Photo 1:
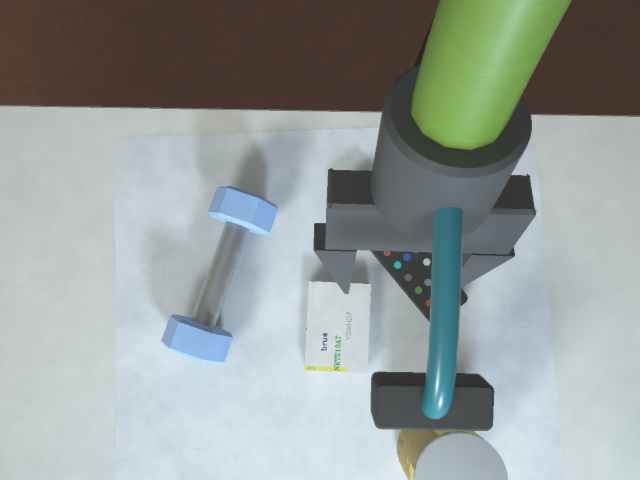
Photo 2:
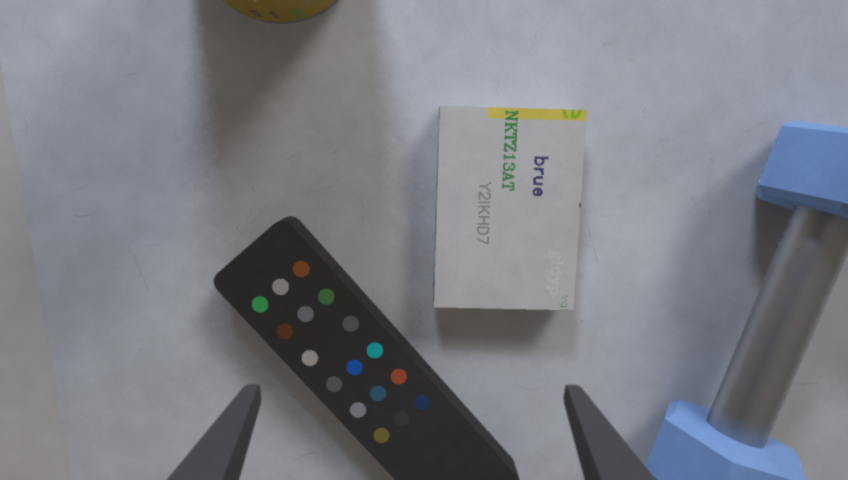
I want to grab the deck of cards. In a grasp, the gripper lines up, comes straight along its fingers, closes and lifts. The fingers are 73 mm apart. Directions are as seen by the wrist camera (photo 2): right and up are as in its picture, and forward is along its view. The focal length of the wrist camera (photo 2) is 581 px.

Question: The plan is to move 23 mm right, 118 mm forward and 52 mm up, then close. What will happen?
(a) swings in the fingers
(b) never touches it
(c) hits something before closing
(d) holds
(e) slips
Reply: c

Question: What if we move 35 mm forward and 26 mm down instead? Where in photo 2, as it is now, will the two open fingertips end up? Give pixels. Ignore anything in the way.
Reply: [293, 445] and [535, 445]

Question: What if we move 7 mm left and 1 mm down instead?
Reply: [230, 396] and [534, 397]

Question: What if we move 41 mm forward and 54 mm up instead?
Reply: [297, 182] and [532, 183]

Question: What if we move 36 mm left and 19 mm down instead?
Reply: [109, 470] and [414, 470]

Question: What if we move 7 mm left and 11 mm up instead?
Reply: [229, 345] and [533, 346]

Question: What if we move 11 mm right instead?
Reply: [305, 391] and [608, 391]

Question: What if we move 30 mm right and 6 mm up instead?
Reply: [386, 366] and [688, 367]

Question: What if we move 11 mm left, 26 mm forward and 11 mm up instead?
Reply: [249, 329] and [505, 330]
